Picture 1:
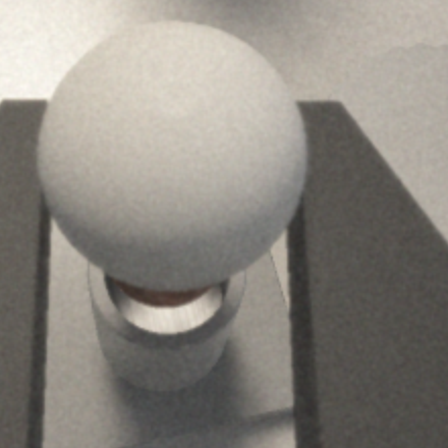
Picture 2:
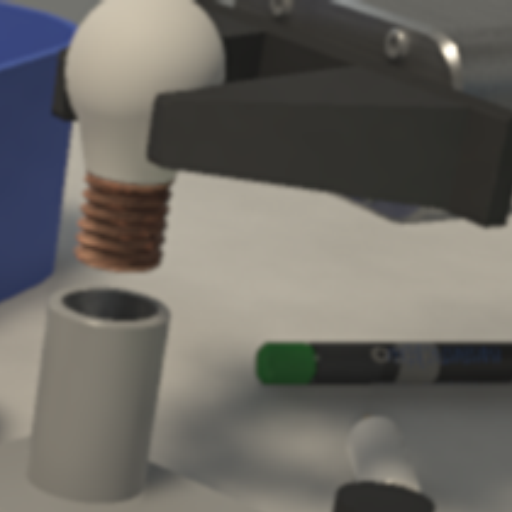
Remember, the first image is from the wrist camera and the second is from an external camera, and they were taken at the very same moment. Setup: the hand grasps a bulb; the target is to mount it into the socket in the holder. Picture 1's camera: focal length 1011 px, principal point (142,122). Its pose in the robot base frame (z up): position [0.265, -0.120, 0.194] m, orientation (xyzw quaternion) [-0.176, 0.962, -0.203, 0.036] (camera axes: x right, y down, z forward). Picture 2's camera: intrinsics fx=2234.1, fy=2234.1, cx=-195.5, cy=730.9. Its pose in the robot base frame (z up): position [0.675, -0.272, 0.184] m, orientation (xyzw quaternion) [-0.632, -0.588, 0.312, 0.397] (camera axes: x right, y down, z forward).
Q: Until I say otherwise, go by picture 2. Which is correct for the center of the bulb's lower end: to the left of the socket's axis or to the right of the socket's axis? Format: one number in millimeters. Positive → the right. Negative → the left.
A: 0.2
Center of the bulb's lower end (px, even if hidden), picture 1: (164,251)
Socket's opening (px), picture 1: (166,269)
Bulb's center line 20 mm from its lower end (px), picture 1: (168,202)
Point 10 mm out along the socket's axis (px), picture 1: (168,249)
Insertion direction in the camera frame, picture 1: [0.00, 0.40, 0.91]
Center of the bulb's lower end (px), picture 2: (117,260)
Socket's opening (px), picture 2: (109,305)
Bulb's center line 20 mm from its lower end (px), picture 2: (132,154)
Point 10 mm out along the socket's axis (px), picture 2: (117,254)
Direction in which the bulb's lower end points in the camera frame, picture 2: [-0.07, 0.87, 0.49]
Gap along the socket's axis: 8.9 mm
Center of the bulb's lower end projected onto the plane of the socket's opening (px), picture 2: (111,306)
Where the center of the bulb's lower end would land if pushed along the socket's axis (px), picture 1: (163,268)
